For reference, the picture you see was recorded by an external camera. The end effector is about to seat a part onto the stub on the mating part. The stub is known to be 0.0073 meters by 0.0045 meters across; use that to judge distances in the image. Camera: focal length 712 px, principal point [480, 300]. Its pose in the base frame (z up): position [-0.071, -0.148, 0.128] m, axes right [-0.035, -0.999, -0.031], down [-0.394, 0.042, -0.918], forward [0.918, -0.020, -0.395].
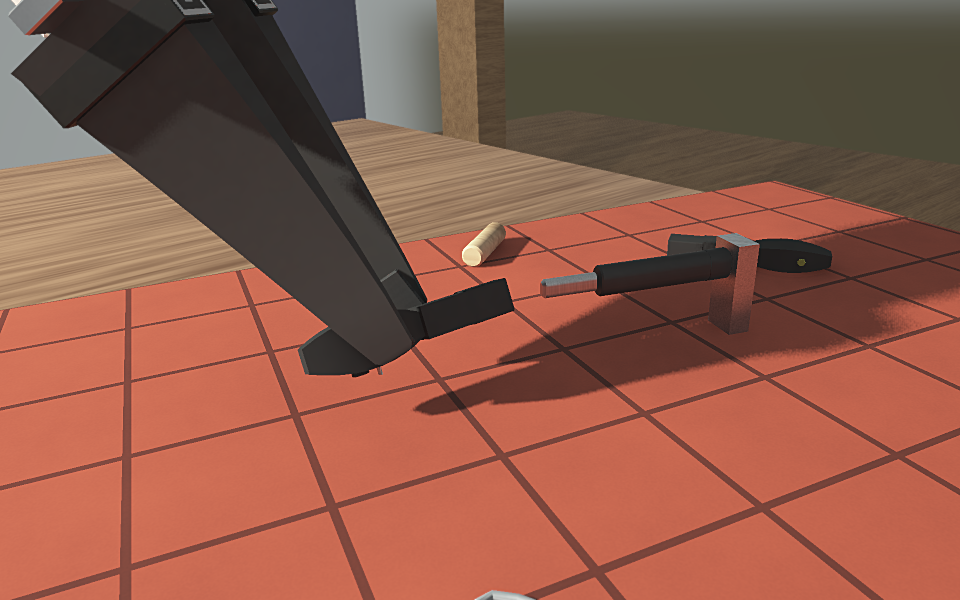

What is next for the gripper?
Tilt the part's tail end 8.7° toward the top of the picture and 14.3° further from the camera, pivoting on its leading end. Turn it 23.6° clockwise, as seen from its tail end. Then guide it straight on.

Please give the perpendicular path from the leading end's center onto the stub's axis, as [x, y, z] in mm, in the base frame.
[-0.1, 0.0, 0.3]

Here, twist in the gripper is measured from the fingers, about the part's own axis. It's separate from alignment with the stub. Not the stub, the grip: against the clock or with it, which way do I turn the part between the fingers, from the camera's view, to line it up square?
with

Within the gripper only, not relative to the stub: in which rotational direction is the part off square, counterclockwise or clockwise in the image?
Counterclockwise

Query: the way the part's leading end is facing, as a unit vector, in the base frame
[0.52, -0.85, 0.04]

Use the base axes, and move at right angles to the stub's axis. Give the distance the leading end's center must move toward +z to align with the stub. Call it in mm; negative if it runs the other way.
0.3

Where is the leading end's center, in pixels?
[504, 295]

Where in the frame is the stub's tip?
[541, 289]

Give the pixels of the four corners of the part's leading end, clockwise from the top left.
[492, 280], [506, 277], [515, 310], [502, 312]

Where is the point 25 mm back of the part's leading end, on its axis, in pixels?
[444, 315]

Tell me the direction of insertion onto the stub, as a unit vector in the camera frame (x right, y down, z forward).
[0.96, -0.14, 0.25]

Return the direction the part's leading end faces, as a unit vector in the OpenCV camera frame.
[0.83, -0.28, 0.48]

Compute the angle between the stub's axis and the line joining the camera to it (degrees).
70.5

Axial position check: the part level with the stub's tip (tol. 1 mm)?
no

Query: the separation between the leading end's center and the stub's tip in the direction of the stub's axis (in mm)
14.2

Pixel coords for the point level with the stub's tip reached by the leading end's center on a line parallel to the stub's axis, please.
[541, 289]

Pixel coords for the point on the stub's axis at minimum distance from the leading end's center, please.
[504, 294]
